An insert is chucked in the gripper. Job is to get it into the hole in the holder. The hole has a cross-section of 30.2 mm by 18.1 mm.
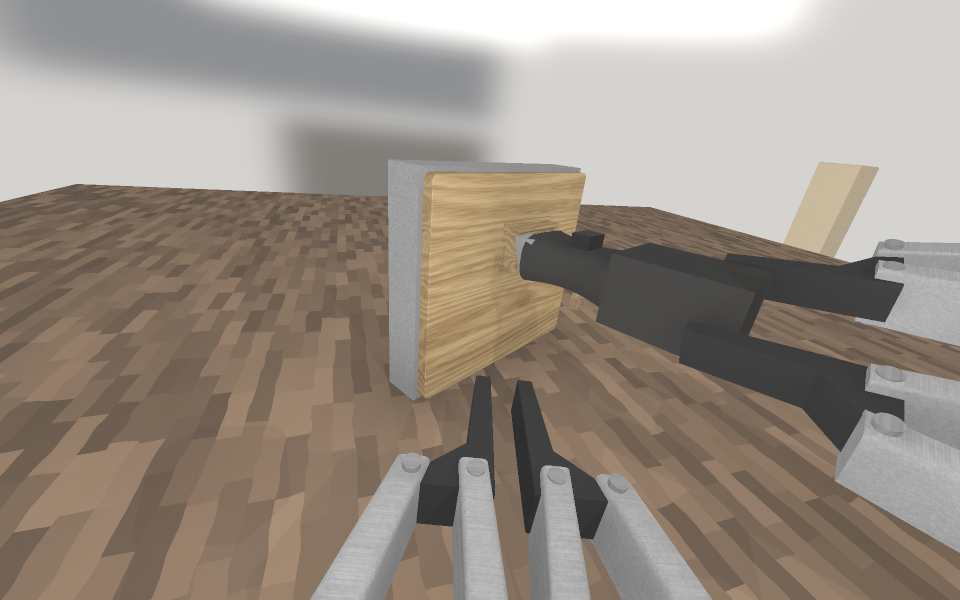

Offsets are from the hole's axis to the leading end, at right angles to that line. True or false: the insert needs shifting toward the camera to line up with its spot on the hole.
False
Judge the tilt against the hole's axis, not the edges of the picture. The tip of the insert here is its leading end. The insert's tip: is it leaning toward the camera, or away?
away
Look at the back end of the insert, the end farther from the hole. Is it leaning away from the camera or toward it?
Toward it
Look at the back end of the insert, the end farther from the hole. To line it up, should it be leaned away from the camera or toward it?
Away
